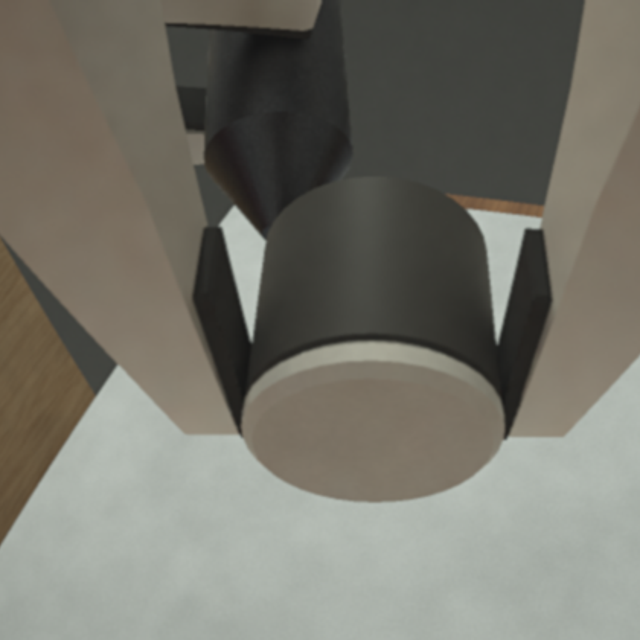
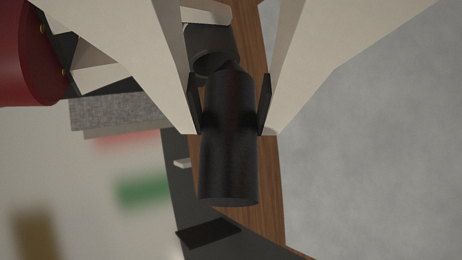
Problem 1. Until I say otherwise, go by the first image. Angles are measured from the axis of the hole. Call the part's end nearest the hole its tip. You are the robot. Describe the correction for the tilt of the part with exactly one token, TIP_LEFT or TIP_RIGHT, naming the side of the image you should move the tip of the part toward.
TIP_LEFT

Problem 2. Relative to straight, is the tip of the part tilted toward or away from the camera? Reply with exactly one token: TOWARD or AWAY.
AWAY

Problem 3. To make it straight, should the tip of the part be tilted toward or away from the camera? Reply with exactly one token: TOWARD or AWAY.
TOWARD

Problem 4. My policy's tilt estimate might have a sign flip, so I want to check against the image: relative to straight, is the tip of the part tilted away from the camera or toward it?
The tip is tilted away from the camera.

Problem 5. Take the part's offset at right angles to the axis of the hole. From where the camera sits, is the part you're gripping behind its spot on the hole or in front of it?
Behind

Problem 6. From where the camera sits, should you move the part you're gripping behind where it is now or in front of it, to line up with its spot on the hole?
In front

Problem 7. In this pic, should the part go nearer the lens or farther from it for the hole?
Nearer

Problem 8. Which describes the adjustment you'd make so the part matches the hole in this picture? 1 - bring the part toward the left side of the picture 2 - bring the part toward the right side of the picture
2

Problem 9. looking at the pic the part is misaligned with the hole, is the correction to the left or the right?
to the right
